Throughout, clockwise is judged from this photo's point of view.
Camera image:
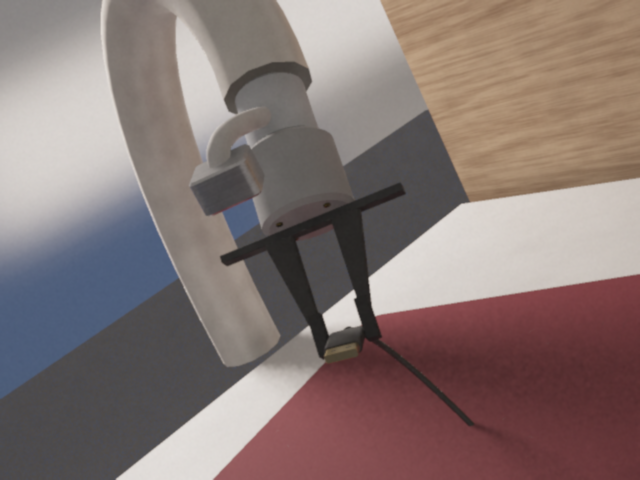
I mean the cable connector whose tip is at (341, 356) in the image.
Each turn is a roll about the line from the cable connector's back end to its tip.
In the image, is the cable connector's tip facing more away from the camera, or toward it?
toward
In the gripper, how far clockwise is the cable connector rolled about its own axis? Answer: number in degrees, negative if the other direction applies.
7
